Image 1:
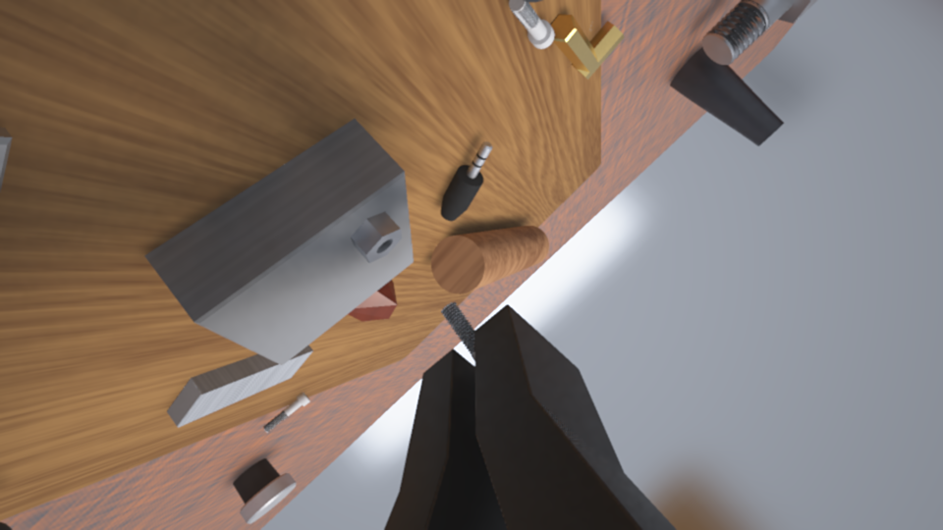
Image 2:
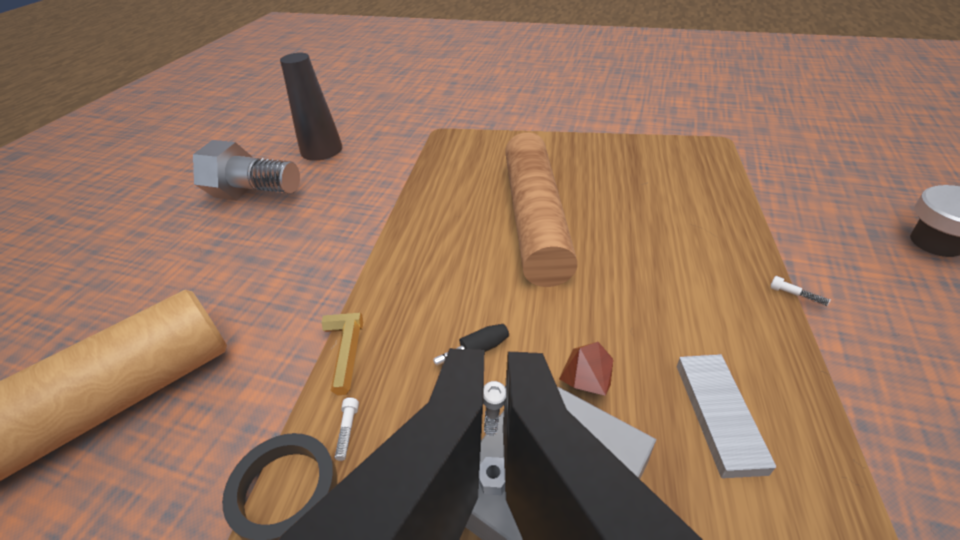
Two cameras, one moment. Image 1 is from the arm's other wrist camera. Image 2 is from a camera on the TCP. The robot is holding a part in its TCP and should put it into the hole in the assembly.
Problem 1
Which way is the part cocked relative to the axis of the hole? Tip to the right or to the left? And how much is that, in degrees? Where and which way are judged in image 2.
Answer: left, 4°
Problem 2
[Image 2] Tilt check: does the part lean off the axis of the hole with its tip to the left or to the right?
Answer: left
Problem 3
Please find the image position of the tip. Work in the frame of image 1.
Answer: [448, 306]
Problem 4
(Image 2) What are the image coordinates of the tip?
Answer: [490, 429]
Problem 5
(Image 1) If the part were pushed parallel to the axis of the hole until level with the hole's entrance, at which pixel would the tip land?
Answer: [393, 245]
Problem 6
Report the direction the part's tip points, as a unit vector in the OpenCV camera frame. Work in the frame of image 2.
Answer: [-0.02, 0.66, 0.75]
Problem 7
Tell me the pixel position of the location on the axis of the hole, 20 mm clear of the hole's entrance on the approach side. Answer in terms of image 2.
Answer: [490, 438]
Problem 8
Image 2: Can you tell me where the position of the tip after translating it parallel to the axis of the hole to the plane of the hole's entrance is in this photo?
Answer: [493, 461]
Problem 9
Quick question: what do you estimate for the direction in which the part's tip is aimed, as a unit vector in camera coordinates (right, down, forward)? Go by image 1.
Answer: [-0.57, -0.77, 0.29]
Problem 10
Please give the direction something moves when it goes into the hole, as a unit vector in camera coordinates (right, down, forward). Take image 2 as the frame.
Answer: [0.05, 0.74, 0.67]
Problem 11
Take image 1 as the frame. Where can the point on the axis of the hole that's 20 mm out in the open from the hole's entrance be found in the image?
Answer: [445, 313]
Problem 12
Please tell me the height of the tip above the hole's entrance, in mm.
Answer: 18.8 mm
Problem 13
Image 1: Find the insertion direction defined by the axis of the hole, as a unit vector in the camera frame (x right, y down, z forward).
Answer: [-0.67, -0.72, 0.21]
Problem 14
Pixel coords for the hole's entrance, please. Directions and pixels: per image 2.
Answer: [493, 471]
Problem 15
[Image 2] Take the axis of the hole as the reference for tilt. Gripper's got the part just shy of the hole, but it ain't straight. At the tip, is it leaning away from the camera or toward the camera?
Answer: Away
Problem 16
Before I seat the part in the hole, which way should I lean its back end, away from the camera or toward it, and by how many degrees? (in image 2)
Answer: Away from the camera, by 7 degrees.
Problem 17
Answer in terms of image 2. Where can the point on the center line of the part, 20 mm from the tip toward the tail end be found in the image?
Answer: [493, 397]
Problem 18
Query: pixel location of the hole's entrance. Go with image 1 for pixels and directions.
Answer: [384, 246]
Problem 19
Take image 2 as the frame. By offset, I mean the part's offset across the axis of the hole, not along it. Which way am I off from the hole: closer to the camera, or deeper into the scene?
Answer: Deeper into the scene.
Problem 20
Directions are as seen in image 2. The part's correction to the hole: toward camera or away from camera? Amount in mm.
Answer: Toward camera, 3.4 mm.
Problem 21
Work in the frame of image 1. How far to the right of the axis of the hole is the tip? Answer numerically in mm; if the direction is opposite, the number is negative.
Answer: 1.5
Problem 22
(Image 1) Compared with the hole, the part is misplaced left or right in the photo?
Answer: Right
